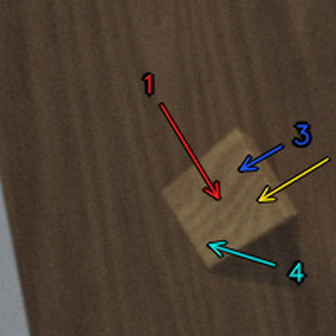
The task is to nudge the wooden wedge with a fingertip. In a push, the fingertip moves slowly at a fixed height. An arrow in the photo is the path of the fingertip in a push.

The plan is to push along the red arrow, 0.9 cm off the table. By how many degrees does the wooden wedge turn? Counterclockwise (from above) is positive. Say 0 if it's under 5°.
25
